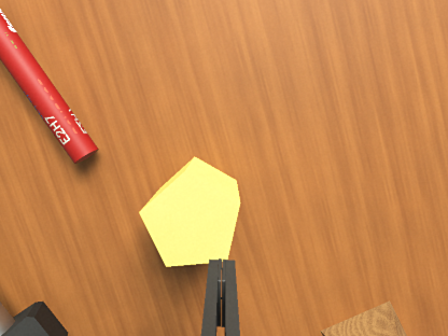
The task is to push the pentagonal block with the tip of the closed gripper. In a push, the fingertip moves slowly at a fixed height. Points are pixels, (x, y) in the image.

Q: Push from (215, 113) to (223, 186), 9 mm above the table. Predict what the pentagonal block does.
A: It slides, and turns clockwise by about 25° (seen from above).
